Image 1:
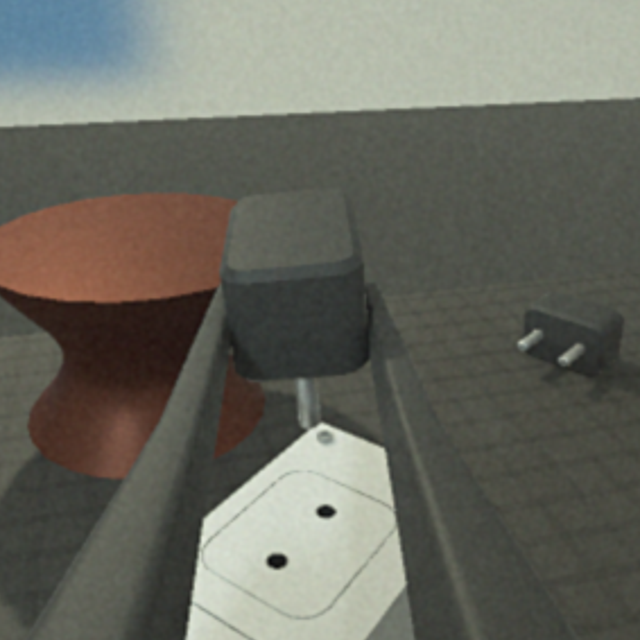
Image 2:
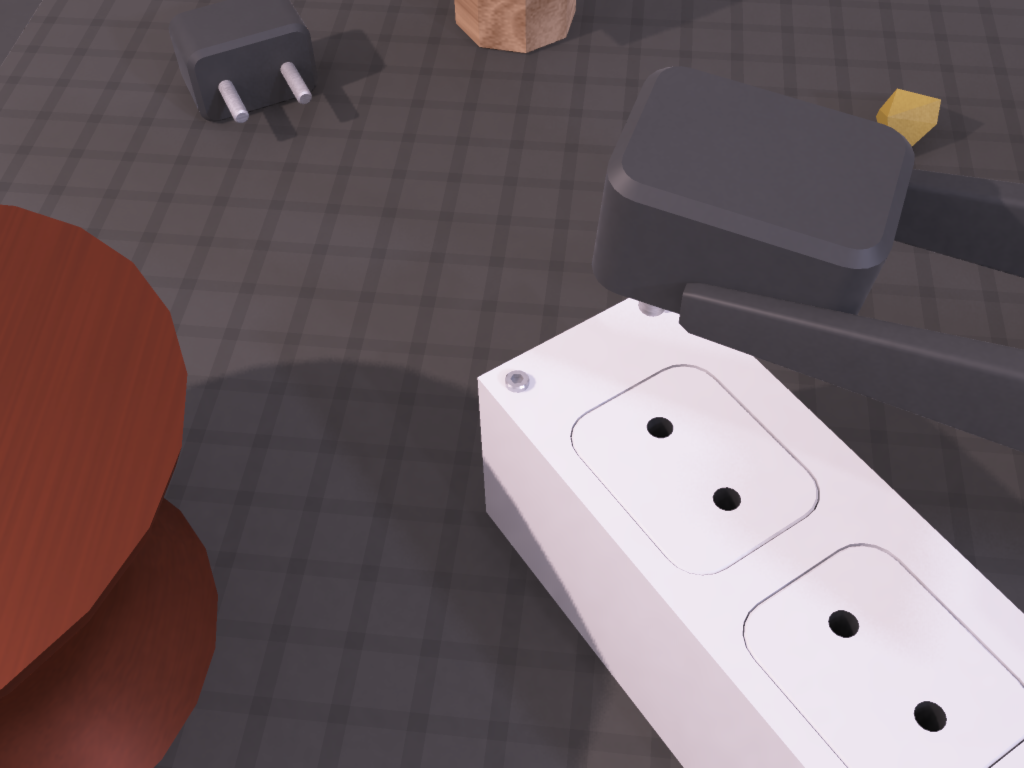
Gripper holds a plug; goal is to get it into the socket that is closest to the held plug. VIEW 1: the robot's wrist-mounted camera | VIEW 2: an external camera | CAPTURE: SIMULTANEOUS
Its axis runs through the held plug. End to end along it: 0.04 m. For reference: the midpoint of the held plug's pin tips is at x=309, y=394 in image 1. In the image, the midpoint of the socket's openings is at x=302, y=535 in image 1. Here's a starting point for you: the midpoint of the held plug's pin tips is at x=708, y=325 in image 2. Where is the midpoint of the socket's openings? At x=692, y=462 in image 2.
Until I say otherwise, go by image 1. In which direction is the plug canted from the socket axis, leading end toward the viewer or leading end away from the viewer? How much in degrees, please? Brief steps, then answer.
If it were straight, the plug would be seen about 58° from end-on
It's seen about 53° from end-on
Its top leans 58 - 53 = 5° toward the viewer, so its leading end points away from the viewer
So: 5° away

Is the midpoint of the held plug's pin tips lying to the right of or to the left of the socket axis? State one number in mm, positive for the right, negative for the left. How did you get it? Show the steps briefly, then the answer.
Leading end at x=309, y=394, socket at x=302, y=535
Gap along the axis ≈ 35.3 mm
Pushed straight in, it lands at x=308, y=530
Its miss has a component of 5.9 px to the right
Scale that way ≈ 4.42 px/mm
Offset = 5.9 / 4.42 = 1.3 mm
So: 1.3

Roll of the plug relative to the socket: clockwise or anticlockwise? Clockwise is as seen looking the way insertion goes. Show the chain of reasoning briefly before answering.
Across its leading end, its midline runs from x=299, y=395 to x=319, y=393
Matched to the socket, that would run from x=301, y=391 to x=317, y=397
So it's rolled about 36° anticlockwise
So: anticlockwise

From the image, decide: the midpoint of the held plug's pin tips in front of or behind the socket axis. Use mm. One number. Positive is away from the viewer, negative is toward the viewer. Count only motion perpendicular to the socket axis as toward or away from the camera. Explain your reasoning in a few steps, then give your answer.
Image 1: leading end at x=309, y=394, socket at x=302, y=535
Image 2: leading end at x=708, y=325, socket at x=692, y=462
Let g be the gap along the axis, d the offset away from image 1's camera, and s the offset to the right in image 1
s ≈ 1.3 mm
In image 1 it looks 27.6 mm out along the axis: 0.75 g + 0.66 d = 27.6
In image 2 it looks -1.4 mm across the axis (right is positive): -0.99 d + 0.13 s = -1.4
Solving: g = 35.4 mm, d = 1.6 mm
So: 1.6
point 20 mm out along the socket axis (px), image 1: x=302, y=459
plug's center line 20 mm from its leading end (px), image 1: x=300, y=313
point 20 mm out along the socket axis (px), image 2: x=705, y=394
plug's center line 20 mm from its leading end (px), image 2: x=734, y=248
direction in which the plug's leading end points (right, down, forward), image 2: [-0.04, 0.51, 0.86]
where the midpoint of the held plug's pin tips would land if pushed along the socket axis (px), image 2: x=686, y=454

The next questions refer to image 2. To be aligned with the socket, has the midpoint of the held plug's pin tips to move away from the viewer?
no

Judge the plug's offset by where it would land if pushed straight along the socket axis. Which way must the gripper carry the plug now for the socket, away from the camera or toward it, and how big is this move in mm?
Toward the camera, 1.5 mm.
